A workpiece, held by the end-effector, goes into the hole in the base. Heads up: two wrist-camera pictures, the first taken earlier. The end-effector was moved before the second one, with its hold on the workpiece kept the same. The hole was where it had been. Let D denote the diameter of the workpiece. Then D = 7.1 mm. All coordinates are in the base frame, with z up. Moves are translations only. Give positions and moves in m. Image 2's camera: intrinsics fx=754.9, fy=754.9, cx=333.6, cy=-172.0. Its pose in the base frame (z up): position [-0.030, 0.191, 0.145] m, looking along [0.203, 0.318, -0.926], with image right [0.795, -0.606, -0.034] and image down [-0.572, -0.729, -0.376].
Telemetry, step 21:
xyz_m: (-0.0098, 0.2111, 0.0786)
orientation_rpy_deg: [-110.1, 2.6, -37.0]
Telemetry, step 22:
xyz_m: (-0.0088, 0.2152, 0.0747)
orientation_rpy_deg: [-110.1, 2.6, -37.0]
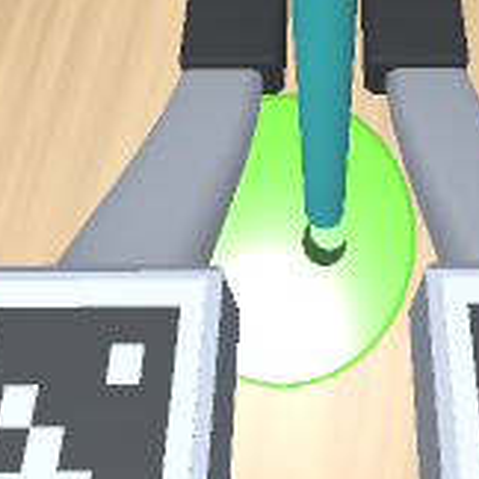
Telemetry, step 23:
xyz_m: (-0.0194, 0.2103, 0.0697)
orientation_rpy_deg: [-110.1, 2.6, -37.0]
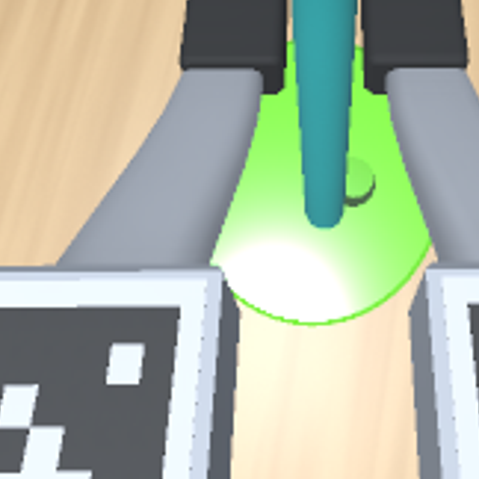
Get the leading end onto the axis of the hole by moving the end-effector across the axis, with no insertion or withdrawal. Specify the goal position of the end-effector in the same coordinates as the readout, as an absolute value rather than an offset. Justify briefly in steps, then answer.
Now at (-0.0194, 0.2103, 0.0697)
Move by (0.0065, 0.0001, 0.0000)
x: -0.0194 + 0.0065 = -0.0129
y: 0.2103 + 0.0001 = 0.2104
z: 0.0697 + 0.0000 = 0.0697
Final answer: (-0.0129, 0.2104, 0.0697)

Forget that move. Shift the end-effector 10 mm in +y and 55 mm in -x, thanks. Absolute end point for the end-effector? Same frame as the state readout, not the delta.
(-0.0744, 0.2203, 0.0697)

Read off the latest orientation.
[-110.1, 2.6, -37.0]
